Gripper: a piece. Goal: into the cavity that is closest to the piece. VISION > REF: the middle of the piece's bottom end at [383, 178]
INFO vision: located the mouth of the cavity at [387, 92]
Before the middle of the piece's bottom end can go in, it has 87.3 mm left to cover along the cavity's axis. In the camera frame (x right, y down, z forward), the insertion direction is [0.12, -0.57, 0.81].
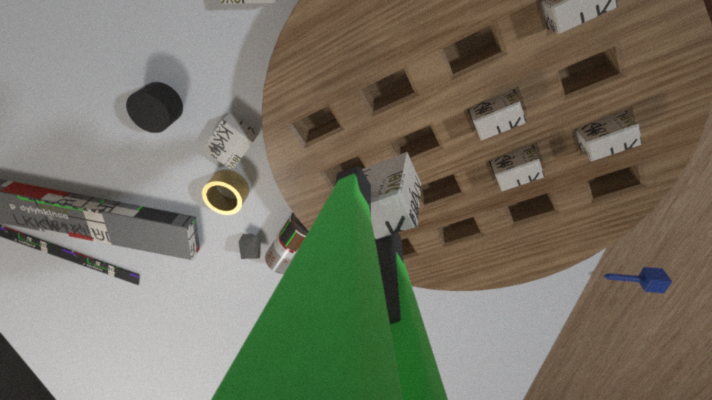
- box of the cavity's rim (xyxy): [360, 69, 414, 113]
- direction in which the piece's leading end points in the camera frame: [0.20, -0.45, 0.87]
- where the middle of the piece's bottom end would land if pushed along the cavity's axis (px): [392, 92]

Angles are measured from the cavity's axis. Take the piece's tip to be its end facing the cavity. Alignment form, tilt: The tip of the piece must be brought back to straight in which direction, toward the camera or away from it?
The tip must be brought back 8° toward the camera.

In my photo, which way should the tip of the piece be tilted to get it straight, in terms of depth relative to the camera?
Toward the camera
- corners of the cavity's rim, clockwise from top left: [360, 90], [403, 69], [414, 93], [372, 113]

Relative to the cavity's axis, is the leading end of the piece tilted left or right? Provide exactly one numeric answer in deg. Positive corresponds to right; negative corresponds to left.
5

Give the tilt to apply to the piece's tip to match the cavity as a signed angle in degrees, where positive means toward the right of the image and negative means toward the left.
-5°
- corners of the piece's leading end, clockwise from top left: [350, 175], [405, 154], [418, 181], [363, 200]
